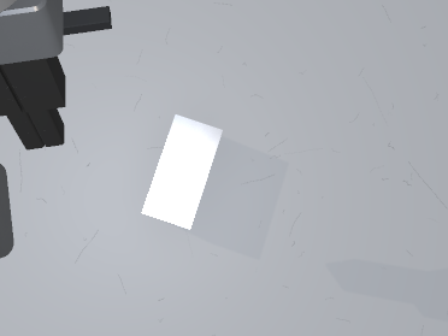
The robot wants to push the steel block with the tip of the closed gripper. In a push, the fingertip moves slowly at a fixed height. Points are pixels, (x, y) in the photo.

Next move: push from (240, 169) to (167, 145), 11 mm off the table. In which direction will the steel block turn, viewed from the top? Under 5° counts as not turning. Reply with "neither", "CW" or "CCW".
CCW
